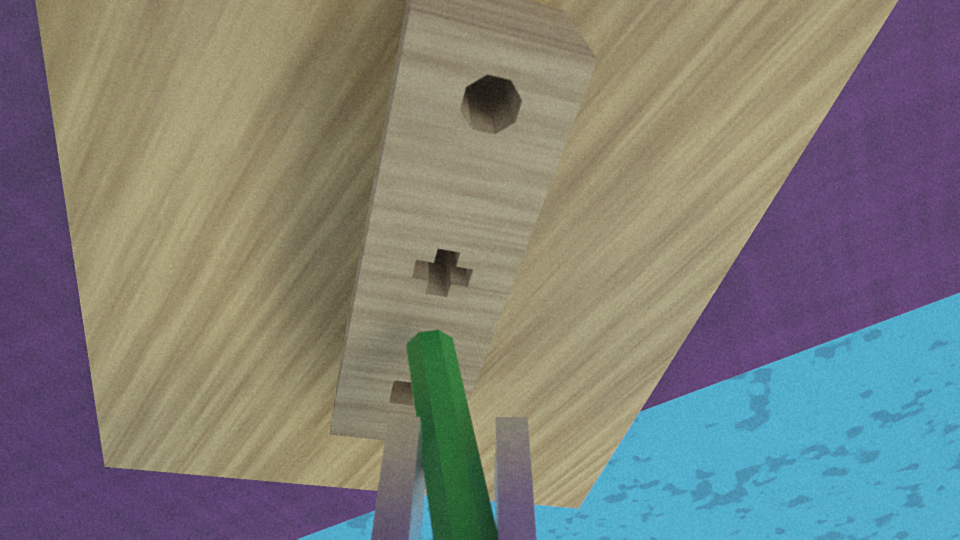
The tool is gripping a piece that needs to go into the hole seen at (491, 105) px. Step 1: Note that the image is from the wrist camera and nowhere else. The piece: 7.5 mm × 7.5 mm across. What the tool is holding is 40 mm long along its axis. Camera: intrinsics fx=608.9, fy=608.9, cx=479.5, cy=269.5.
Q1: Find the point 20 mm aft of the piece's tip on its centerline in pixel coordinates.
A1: [448, 447]
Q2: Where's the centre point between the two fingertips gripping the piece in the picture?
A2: [459, 447]
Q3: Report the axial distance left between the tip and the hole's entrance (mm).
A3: 6.6
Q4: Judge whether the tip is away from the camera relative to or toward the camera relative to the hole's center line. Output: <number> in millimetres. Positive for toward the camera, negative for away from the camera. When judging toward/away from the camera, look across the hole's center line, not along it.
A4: -37.5
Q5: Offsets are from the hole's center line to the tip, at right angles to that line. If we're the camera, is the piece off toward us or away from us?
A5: away from us
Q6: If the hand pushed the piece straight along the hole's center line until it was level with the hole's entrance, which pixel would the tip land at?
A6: [429, 320]
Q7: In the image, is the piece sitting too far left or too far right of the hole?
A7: Left
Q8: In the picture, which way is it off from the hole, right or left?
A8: left
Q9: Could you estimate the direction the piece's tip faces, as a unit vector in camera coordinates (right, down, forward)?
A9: [-0.19, -0.59, 0.79]
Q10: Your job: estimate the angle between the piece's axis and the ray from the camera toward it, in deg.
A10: 44
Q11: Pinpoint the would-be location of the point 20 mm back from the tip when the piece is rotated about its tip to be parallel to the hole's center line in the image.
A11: [431, 450]
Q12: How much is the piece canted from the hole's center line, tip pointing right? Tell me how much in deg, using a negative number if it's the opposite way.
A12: -7
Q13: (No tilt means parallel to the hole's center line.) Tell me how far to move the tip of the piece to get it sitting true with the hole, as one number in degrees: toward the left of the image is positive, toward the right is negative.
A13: -7°
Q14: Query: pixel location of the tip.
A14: [429, 347]
